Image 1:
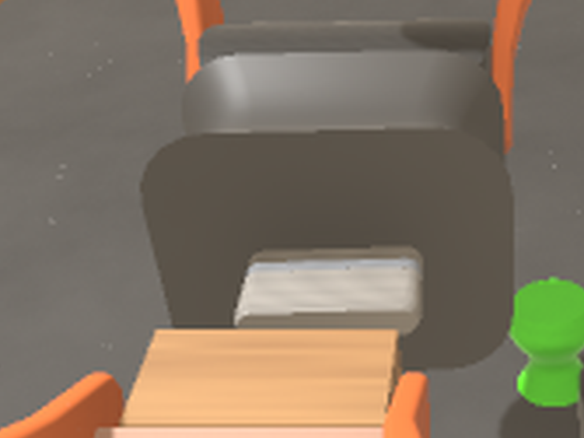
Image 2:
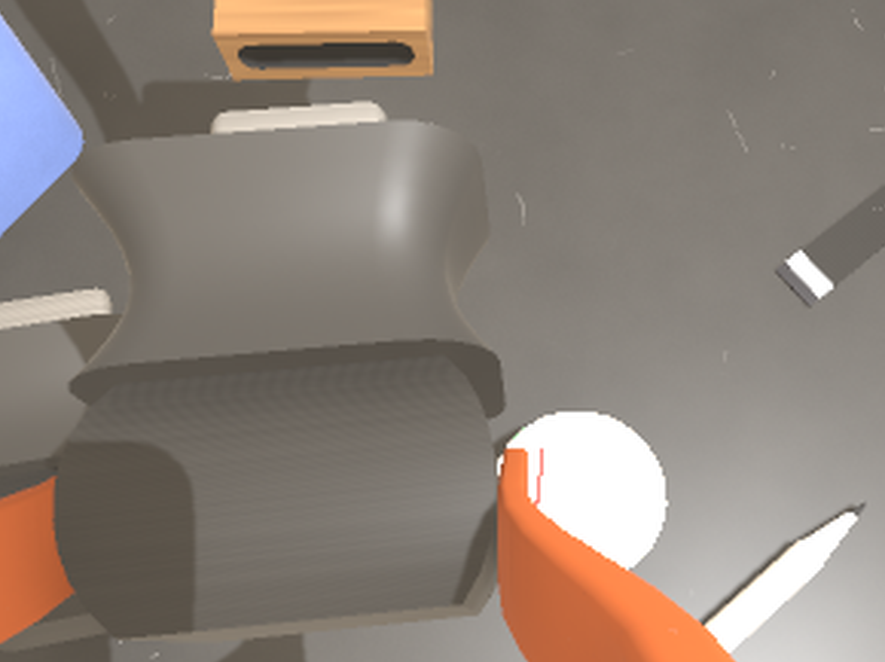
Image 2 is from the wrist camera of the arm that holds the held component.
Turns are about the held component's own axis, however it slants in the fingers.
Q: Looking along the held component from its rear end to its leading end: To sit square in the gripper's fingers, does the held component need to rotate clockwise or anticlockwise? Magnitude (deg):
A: anticlockwise, 0.2°
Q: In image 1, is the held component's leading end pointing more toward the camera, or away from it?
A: toward
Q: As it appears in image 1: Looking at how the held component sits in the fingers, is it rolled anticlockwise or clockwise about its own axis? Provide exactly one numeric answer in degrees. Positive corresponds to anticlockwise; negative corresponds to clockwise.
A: 0.2
